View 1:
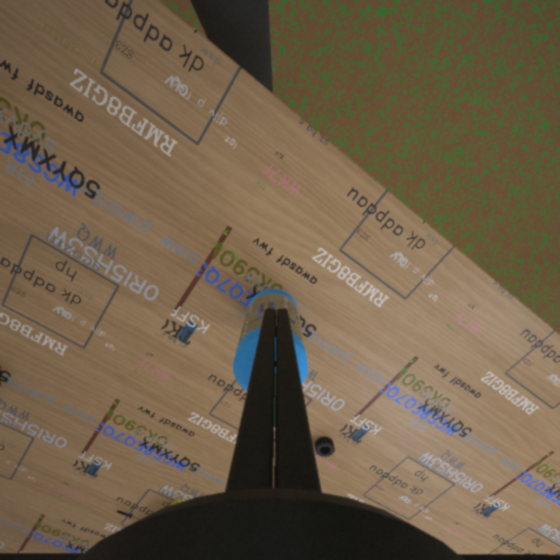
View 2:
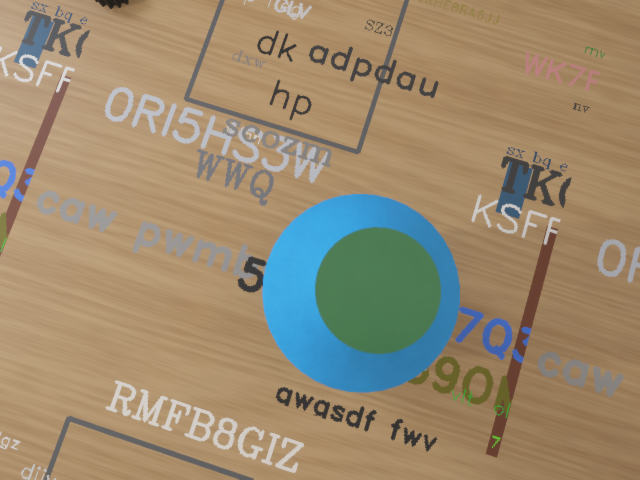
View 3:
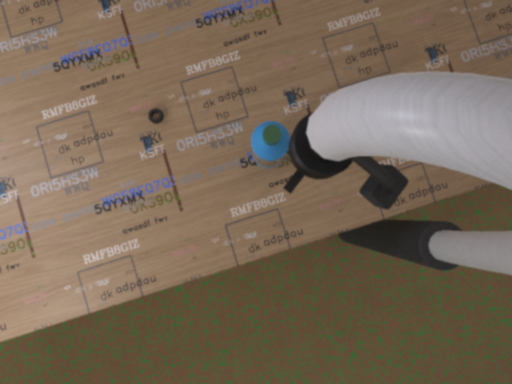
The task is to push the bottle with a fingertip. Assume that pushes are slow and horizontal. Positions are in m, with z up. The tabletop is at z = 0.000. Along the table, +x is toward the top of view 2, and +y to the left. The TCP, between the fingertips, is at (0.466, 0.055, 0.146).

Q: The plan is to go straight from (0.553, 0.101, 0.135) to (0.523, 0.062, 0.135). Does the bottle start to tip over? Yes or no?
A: Yes
